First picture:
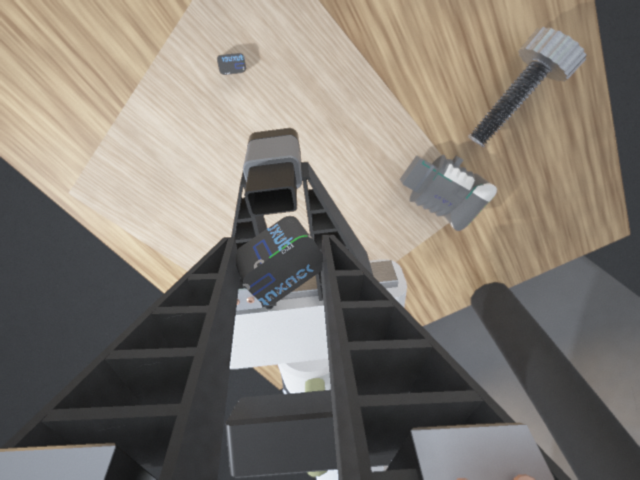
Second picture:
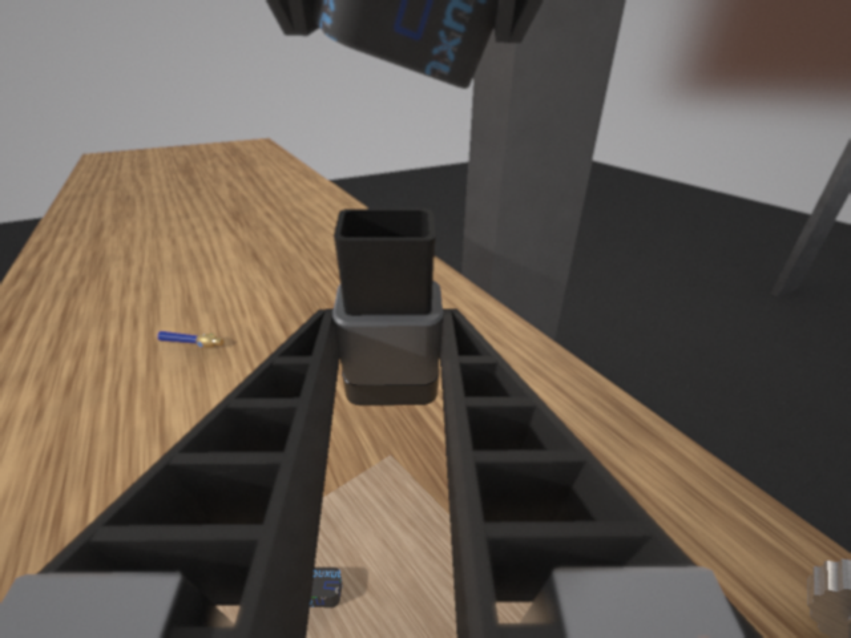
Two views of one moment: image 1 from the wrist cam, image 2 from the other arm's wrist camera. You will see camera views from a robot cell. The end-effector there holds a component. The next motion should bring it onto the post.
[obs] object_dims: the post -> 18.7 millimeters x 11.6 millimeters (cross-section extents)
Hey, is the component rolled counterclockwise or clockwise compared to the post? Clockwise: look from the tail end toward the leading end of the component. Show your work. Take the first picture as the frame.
Across its leading end, its midline runs from (243, 269) to (303, 227)
Matched to the post, that would run from (237, 261) to (307, 236)
So it's rolled about 20° counterclockwise
Final answer: counterclockwise
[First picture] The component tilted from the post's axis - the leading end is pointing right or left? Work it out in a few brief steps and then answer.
Leading end at (273, 248)
10 mm back along its center line: (284, 268)
If it were straight, that would be at (272, 272)
The difference has a component of 11.5 px right
At about 3.51 px/mm, that's 11.5 / 3.51 = 3.3 mm
Its tail end leans asin(3.3 / 10) = 19° that way, so its leading end points left
Final answer: left
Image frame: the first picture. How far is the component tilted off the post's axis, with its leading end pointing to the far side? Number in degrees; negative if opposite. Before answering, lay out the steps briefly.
Leading end at (273, 248)
10 mm back along its center line: (284, 268)
If it were straight, that would be at (272, 272)
The difference has a component of 3.3 px to the near side
At about 2.4 px/mm, that's 3.3 / 2.4 = 1.4 mm
Its tail end leans asin(1.4 / 10) = 8° that way, so its leading end points to the far side
Final answer: 8
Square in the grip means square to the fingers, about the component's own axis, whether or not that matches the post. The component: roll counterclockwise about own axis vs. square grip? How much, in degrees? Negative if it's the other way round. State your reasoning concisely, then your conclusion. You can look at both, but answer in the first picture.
Across its leading end, its midline runs from (243, 269) to (303, 227)
Square in the fingers, that would run from (236, 257) to (307, 240)
So it's rolled about 28° counterclockwise
Final answer: 28
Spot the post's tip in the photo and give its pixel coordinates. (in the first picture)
(271, 201)
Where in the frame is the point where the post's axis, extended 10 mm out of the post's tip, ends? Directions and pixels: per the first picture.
(270, 218)
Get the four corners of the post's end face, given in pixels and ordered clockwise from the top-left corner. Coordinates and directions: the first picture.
(242, 191), (293, 185), (298, 211), (250, 217)
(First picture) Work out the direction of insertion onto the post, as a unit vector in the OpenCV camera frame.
[-0.05, -0.67, 0.74]
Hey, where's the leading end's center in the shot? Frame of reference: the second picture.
(392, 53)
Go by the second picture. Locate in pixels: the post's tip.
(385, 223)
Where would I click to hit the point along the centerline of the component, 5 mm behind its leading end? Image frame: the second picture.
(403, 14)
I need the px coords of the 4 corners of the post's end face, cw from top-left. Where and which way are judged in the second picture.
(339, 208), (433, 208), (436, 240), (332, 240)
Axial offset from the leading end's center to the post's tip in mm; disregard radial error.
27.5 mm
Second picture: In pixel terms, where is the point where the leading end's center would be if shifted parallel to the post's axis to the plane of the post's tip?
(396, 220)
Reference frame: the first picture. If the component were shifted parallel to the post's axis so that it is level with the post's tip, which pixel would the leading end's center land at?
(276, 198)
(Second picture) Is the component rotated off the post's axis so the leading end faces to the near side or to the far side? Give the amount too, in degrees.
near side, 3 deg
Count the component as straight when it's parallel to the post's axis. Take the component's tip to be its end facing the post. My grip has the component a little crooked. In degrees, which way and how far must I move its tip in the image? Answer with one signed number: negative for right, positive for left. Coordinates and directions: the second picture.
-21°
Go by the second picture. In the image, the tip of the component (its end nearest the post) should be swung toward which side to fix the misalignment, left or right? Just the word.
right
